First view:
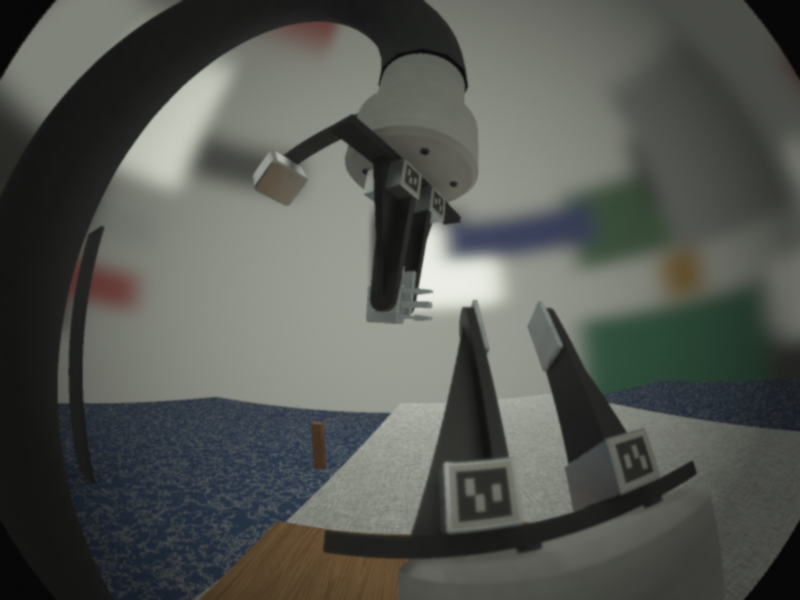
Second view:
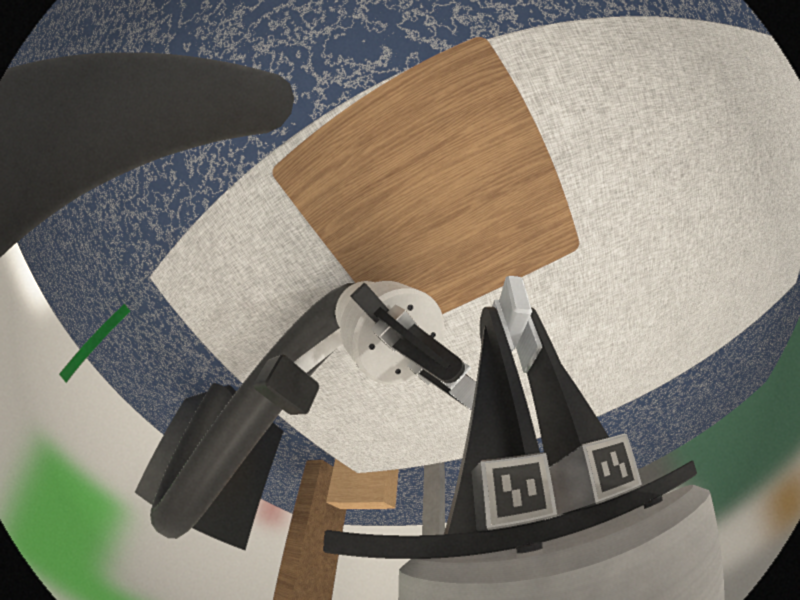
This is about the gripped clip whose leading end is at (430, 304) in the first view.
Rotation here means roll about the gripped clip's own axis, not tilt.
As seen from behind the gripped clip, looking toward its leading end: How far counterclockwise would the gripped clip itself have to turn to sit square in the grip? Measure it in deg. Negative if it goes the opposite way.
7
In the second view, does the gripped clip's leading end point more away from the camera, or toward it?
Away
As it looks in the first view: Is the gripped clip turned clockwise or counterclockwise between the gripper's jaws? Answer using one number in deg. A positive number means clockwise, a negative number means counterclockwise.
-7
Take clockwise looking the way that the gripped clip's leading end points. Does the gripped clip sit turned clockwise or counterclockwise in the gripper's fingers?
Clockwise
